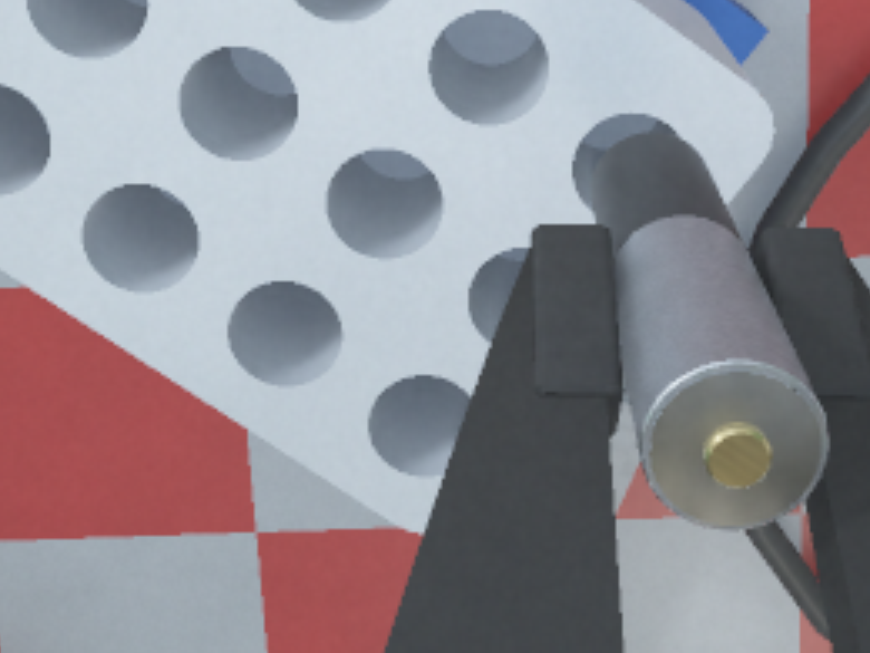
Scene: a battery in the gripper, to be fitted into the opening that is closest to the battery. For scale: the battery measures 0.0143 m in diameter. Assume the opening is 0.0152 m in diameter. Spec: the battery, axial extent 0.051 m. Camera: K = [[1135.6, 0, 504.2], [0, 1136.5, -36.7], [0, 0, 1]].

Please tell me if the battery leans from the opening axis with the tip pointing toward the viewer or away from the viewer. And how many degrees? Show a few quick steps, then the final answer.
If it were straight, the battery would be seen about 23° from end-on
It's seen about 24° from end-on
Its back end leans 24 - 23 = 1° away from the viewer, so its tip points toward the viewer
Final answer: 1° toward
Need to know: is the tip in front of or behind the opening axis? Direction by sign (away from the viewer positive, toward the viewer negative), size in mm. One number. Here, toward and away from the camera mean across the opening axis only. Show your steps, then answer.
Tip at (650, 188), opening at (631, 169)
Gap along the axis ≈ 11.8 mm
Pushed straight in, it lands at (638, 152)
Its miss has a component of 14.0 px toward the viewer
Scale that way ≈ 7.37 px/mm
Offset = 14.0 / 7.37 = 1.9 mm
Final answer: -1.9
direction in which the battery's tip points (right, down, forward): [0.00, -0.20, 0.98]
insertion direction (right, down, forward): [0.00, -0.19, 0.98]
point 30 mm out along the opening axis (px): (663, 277)
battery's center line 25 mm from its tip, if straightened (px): (683, 288)
